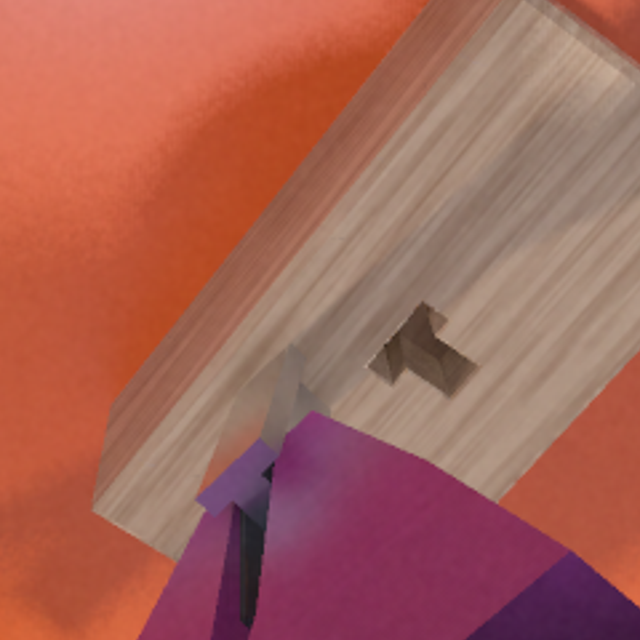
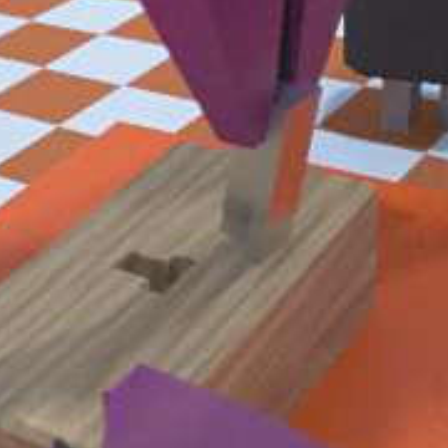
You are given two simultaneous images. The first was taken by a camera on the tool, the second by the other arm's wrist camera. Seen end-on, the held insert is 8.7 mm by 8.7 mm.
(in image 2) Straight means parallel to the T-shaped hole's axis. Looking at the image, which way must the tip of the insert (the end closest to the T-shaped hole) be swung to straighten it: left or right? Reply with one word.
right
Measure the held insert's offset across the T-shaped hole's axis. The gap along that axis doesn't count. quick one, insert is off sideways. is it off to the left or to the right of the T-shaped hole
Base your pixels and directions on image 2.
to the right
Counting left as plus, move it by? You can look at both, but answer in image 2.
15.0 mm
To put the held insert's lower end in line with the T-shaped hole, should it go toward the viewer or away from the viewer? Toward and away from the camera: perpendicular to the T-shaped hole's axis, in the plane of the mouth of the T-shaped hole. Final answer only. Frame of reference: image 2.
Toward
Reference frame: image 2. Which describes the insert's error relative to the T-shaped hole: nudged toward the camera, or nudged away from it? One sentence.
It's nudged away from the camera.
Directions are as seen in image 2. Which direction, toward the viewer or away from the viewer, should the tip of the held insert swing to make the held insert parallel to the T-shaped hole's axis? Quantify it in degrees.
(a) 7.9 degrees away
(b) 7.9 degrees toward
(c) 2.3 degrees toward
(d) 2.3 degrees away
b
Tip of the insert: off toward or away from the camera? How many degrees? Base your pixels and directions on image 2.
Away, 7.9°
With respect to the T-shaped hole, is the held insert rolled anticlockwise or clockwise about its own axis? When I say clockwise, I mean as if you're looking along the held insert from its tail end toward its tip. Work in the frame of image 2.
Clockwise
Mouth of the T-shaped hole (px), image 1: [429, 359]
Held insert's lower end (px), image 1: [291, 395]
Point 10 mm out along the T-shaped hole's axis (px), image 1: [443, 404]
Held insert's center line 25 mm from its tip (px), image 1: [264, 490]
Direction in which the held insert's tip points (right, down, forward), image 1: [0.15, -0.18, 0.97]
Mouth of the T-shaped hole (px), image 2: [150, 267]
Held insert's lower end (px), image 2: [250, 239]
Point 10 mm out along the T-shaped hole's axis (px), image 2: [146, 209]
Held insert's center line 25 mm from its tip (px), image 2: [276, 100]
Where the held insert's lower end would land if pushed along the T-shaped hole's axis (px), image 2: [250, 245]
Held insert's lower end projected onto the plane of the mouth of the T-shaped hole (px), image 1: [291, 390]
